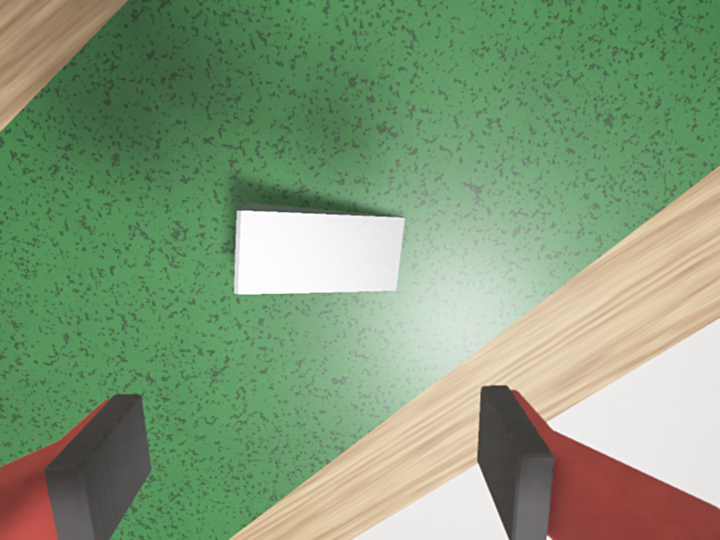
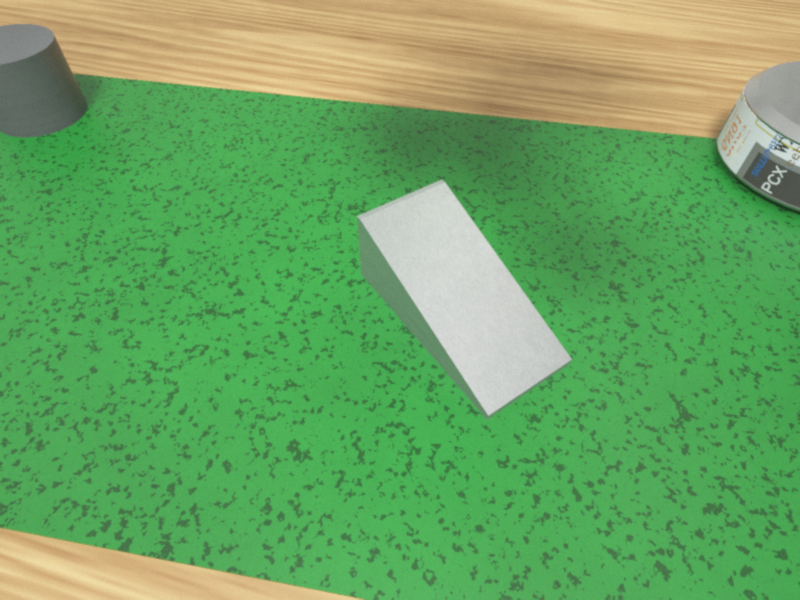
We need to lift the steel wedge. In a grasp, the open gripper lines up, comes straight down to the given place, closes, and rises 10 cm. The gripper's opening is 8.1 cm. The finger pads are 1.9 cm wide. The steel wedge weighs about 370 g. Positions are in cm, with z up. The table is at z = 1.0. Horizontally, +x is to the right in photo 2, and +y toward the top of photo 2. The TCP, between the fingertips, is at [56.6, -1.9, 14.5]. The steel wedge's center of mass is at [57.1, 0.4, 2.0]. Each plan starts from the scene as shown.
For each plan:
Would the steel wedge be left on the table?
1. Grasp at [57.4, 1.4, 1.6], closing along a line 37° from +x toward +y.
No.
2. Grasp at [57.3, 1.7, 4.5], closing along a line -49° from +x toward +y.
Yes.
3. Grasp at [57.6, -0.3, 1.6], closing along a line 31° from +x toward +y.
No.
